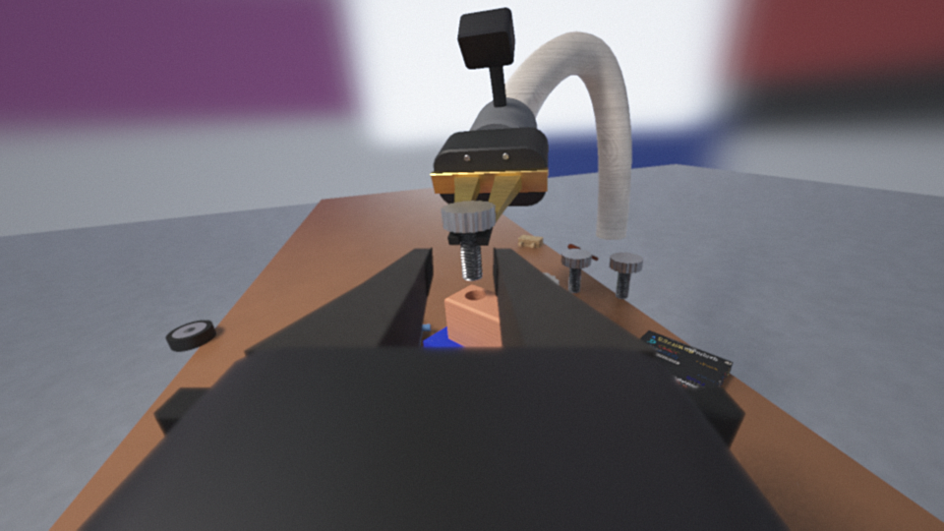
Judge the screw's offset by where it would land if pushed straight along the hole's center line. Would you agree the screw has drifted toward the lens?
Yes

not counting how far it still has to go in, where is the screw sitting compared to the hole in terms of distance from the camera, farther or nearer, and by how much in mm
nearer, 2.9 mm
